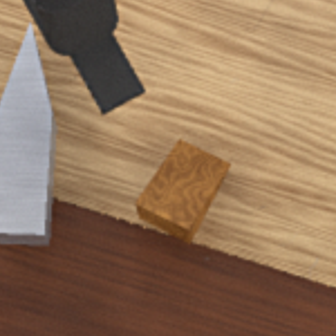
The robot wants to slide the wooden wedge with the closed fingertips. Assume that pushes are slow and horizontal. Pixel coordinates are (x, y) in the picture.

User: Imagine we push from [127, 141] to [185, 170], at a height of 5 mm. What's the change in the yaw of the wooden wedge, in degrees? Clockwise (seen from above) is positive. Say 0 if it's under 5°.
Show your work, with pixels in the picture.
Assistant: In the picture, it goes mostly right.
The center of mass is at [178, 197].
The push's line passes above the center of mass.
Pushing right, above the center of mass, turns it clockwise.
Answer: 32
